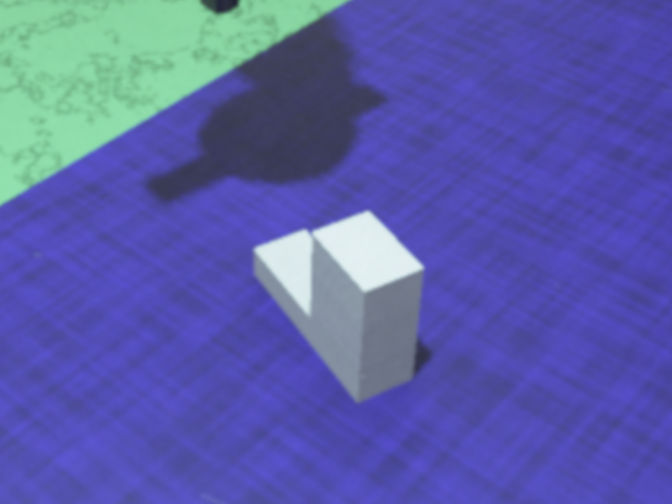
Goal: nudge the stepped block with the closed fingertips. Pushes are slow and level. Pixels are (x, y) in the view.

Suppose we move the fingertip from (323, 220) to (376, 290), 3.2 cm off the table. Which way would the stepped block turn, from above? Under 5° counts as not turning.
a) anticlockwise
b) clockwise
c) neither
b
